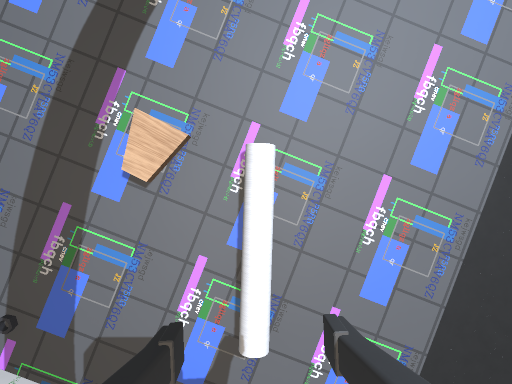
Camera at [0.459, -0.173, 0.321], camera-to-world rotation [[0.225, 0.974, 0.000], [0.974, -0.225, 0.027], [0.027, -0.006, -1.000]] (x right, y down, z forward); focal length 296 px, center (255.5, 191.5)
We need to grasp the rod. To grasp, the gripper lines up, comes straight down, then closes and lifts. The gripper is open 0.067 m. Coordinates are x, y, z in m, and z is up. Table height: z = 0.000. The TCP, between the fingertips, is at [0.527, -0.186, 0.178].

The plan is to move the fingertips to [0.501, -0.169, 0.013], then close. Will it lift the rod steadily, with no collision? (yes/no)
yes

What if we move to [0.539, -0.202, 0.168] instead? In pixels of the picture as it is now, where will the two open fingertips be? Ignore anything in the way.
[162, 361] and [292, 353]

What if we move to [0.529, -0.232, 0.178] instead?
[89, 368] and [231, 360]
